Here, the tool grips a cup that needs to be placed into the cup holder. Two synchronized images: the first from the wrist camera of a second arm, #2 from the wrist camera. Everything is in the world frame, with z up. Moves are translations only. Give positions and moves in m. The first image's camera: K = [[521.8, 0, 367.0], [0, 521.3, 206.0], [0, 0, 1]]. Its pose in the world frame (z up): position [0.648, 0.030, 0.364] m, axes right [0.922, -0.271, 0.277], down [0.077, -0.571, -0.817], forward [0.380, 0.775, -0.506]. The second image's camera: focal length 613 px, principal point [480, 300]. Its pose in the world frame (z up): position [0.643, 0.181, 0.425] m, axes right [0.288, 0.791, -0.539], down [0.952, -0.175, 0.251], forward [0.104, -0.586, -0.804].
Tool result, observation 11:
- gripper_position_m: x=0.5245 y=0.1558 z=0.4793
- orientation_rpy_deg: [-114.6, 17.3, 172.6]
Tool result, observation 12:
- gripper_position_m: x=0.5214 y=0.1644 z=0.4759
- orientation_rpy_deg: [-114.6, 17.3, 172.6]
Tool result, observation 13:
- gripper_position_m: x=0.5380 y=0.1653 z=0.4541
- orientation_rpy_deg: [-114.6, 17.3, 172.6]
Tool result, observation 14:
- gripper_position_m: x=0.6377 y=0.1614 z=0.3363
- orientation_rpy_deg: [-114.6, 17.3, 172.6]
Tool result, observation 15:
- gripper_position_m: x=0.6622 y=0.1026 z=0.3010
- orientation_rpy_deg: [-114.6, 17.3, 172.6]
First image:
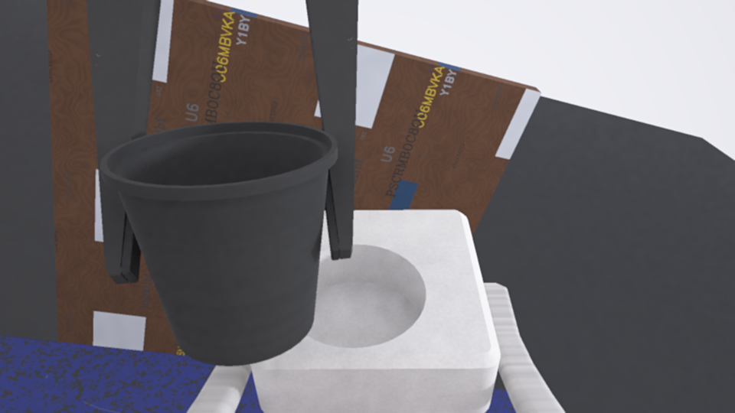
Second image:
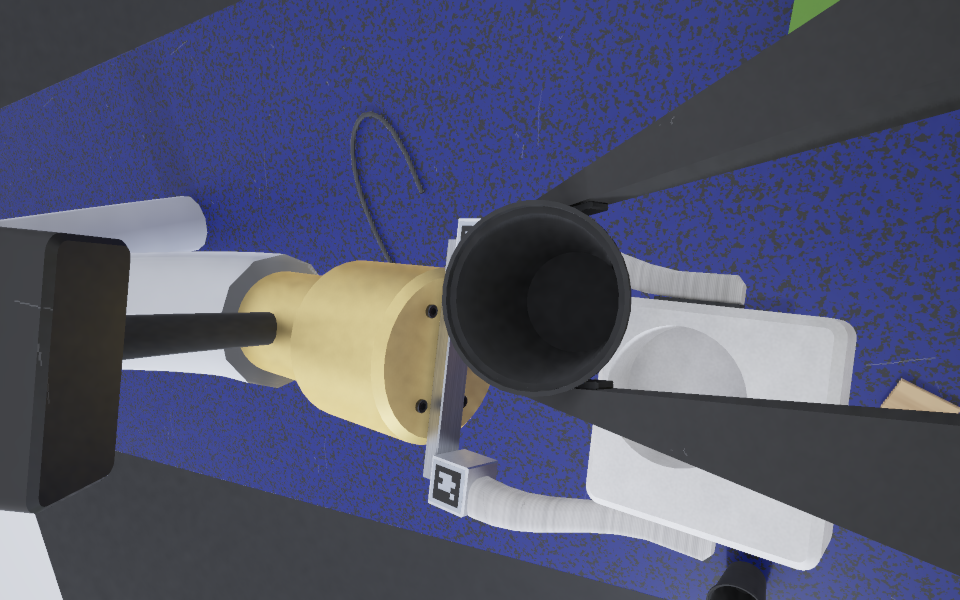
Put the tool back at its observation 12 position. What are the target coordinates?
x=0.5214 y=0.1644 z=0.4759
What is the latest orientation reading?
[-114.6, 17.3, 172.6]
